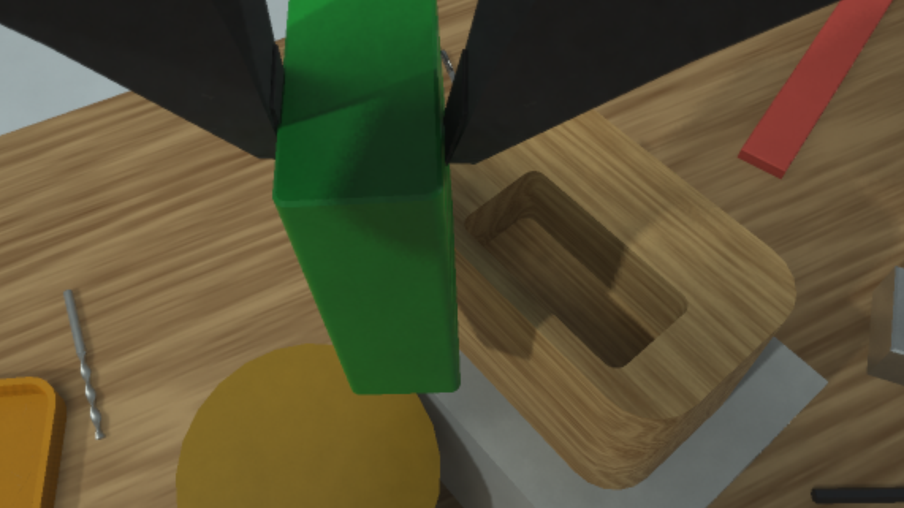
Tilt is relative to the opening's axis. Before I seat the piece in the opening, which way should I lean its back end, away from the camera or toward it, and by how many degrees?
Away from the camera, by 4 degrees.
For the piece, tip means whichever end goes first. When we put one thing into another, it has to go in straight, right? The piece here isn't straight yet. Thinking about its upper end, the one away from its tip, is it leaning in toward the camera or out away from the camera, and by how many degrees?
In toward the camera, 4 degrees.
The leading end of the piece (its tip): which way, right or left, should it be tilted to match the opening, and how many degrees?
Left, 3°
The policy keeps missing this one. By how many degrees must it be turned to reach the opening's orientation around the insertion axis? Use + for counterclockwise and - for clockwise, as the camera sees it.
40°
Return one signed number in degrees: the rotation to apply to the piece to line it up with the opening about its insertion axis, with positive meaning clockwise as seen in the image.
-40
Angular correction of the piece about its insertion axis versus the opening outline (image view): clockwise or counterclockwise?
counterclockwise
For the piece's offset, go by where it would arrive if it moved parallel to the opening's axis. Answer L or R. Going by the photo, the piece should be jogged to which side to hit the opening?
R
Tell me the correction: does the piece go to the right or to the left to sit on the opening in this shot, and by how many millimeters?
To the right, 35 millimeters
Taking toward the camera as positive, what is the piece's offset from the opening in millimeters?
16 mm
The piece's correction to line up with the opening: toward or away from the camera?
Away
